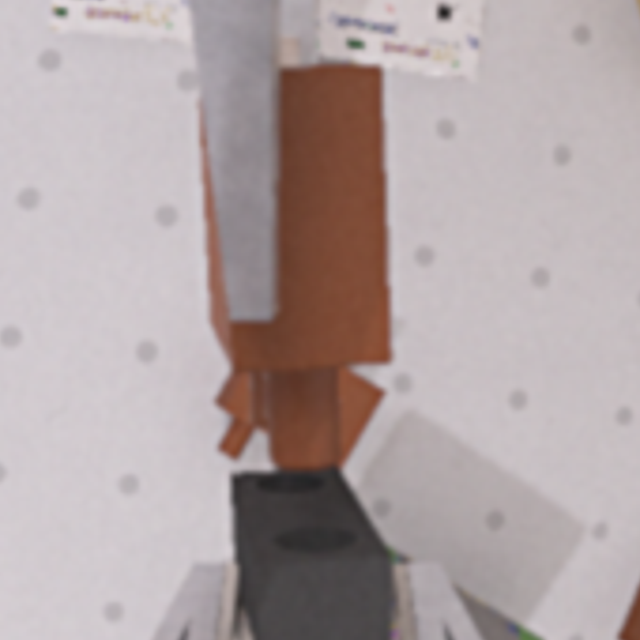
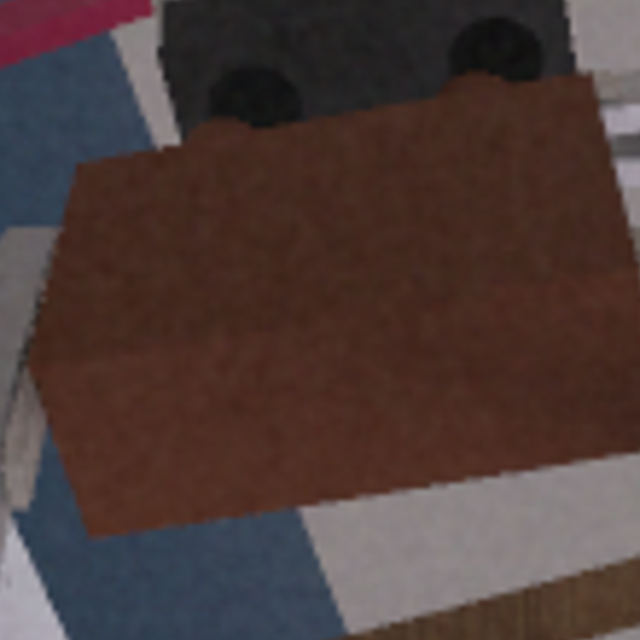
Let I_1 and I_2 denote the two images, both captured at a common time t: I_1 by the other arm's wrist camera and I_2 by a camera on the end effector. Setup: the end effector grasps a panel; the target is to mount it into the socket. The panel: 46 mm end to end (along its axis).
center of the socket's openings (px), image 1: (301, 509)
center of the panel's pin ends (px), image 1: (293, 442)
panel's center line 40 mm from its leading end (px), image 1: (279, 128)
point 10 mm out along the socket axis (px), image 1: (299, 433)
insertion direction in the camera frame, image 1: [0.03, 0.93, 0.35]
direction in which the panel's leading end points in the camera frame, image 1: [0.04, 0.95, 0.32]
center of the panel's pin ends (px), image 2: (350, 132)
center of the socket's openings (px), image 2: (374, 86)
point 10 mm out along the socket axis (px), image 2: (378, 131)
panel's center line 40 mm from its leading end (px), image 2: (350, 367)
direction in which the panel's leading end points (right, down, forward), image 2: [0.01, -0.53, 0.85]
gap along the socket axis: 0.81 cm
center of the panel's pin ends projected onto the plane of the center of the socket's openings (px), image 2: (347, 96)
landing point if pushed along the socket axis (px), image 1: (295, 503)
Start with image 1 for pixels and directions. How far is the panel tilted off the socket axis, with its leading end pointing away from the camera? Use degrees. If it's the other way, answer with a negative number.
-2
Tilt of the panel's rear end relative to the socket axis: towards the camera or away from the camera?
away
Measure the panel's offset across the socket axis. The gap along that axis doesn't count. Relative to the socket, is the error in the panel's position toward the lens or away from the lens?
Away from the lens
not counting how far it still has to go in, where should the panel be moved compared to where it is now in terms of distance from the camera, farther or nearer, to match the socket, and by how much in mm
nearer, 2.8 mm
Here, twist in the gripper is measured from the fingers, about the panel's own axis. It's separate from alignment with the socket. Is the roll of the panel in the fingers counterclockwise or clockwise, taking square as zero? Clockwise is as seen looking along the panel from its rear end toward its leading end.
counterclockwise
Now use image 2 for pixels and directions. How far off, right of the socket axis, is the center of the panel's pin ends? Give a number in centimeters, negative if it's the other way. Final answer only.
-0.28
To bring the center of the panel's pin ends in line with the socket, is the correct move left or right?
right
